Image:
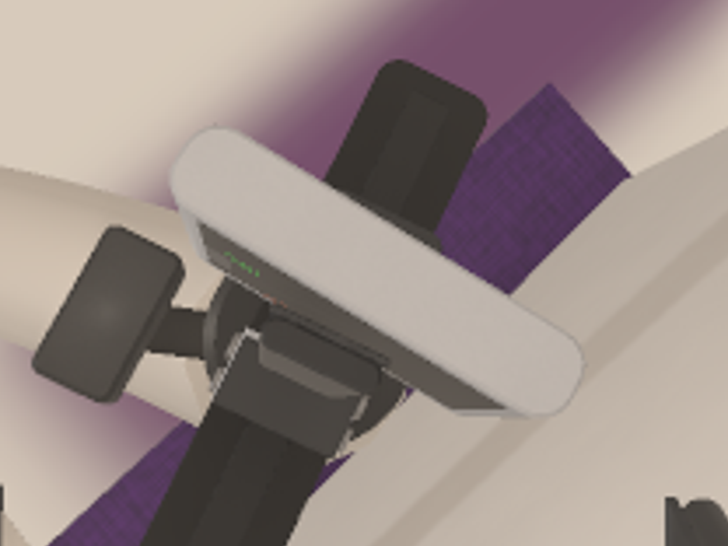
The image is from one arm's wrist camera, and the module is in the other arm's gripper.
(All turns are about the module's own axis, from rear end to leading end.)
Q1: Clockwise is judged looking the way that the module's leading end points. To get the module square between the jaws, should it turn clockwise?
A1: Yes

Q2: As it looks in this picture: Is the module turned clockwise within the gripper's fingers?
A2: Yes

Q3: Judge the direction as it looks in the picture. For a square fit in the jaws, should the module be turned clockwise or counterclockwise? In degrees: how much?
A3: Counterclockwise, 5 degrees

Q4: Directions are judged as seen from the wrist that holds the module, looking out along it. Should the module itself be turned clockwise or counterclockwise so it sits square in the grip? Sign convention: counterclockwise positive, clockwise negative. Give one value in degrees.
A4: -5
